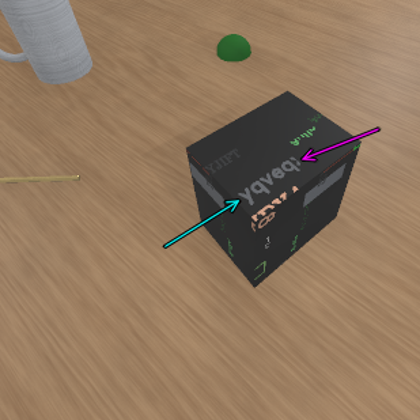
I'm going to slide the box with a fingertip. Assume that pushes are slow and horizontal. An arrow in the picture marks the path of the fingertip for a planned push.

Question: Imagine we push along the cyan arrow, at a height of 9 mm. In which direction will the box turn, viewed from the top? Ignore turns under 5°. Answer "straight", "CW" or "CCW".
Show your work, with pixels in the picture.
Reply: The push goes from [165, 246] to [238, 201].
In the picture, it goes mostly right.
The center of mass is at [271, 187]. Projected to the push's height, it's at [269, 214].
The push's line passes above the center of mass.
Pushing right, above the center of mass, turns it clockwise.
Answer: CW
